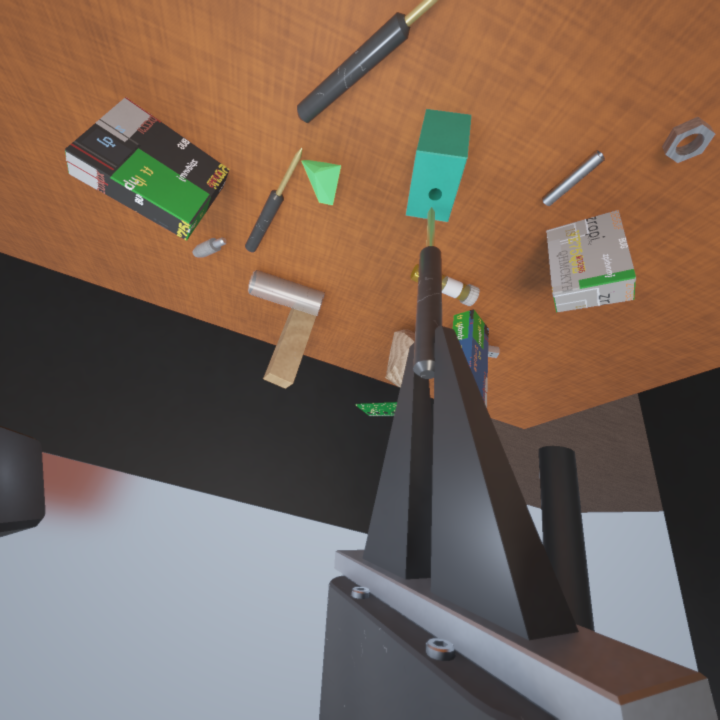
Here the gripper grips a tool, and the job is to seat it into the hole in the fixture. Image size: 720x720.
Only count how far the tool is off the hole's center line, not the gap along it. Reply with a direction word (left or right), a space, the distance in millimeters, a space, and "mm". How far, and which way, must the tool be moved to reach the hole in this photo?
right 0.7 mm
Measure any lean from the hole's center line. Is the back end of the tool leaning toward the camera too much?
Yes
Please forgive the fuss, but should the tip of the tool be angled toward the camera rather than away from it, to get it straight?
Yes
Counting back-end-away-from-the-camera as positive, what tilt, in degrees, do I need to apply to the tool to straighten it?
7 degrees
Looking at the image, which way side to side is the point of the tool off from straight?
Left
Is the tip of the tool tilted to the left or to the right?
The tip is tilted to the left.
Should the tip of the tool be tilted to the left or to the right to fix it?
The tip should be tilted to the right.
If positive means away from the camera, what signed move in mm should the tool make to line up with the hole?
-5.6 mm
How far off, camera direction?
5.6 mm too far from the camera.
